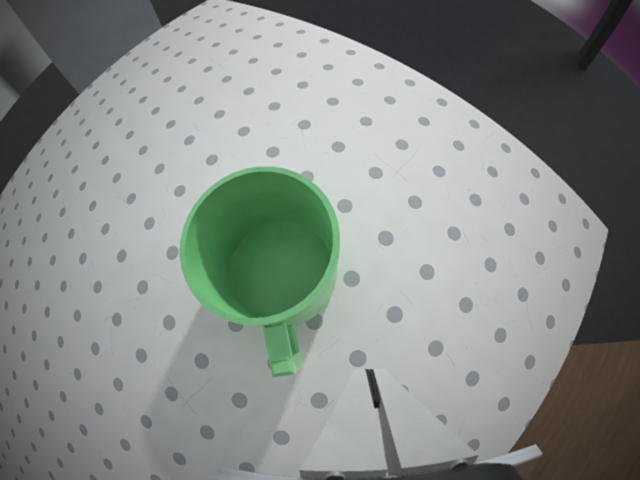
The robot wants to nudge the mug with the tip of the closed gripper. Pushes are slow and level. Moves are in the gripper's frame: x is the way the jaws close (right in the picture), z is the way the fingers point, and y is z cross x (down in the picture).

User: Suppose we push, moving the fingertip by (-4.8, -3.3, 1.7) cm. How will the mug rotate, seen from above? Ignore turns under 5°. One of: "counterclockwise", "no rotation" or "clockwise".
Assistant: clockwise

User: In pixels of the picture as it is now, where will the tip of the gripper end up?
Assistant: (273, 297)

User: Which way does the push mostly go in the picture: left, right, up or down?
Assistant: left

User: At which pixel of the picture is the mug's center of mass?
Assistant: (273, 269)

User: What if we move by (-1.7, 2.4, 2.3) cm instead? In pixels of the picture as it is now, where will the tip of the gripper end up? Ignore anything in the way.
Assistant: (333, 383)

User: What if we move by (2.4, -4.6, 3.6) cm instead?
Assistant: (407, 266)
